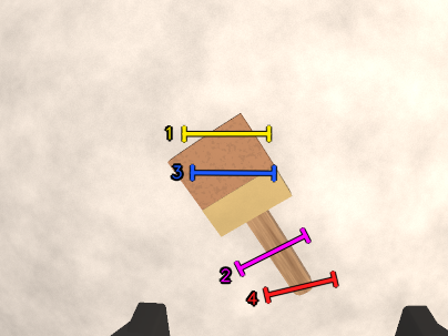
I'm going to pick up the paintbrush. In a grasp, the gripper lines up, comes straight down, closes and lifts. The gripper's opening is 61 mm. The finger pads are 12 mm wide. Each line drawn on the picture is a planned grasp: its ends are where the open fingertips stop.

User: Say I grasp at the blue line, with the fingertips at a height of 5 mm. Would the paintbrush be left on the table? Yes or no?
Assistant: Yes
